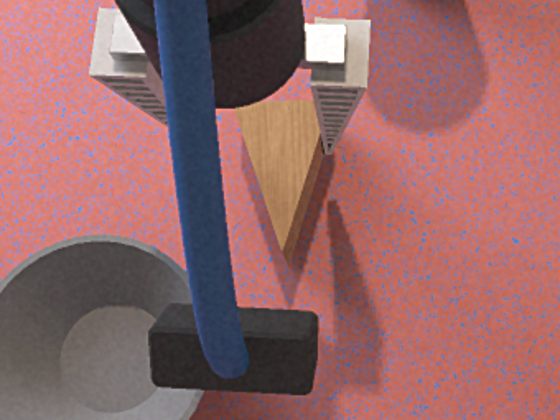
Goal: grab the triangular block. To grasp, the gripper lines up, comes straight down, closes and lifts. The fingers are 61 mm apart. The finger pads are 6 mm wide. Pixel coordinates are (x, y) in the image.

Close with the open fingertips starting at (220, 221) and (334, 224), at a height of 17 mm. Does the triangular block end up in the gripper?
Yes
